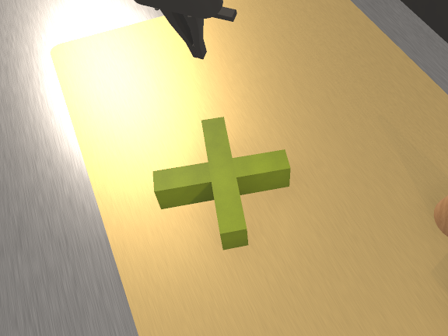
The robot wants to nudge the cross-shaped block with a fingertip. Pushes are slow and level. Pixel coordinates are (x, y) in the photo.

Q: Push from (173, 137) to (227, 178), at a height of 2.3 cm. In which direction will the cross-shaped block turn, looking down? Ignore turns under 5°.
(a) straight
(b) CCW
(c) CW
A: a

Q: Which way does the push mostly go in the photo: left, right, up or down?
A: right
